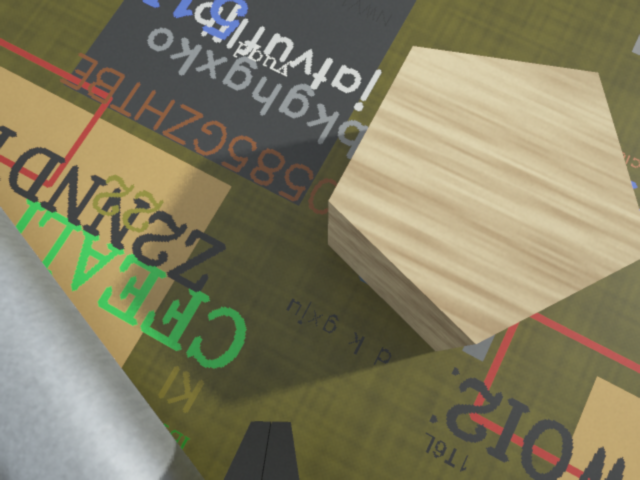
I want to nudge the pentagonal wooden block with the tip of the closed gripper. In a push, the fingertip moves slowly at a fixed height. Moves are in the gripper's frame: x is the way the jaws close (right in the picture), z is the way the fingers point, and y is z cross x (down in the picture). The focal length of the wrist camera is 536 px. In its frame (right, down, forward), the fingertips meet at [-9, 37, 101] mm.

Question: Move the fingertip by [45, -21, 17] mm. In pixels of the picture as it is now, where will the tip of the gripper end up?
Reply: [503, 295]

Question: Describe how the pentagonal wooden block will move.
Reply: It slides, and turns counterclockwise by about 25° (seen from above).

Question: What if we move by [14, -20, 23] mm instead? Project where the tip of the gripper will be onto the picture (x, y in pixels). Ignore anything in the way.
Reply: [346, 282]
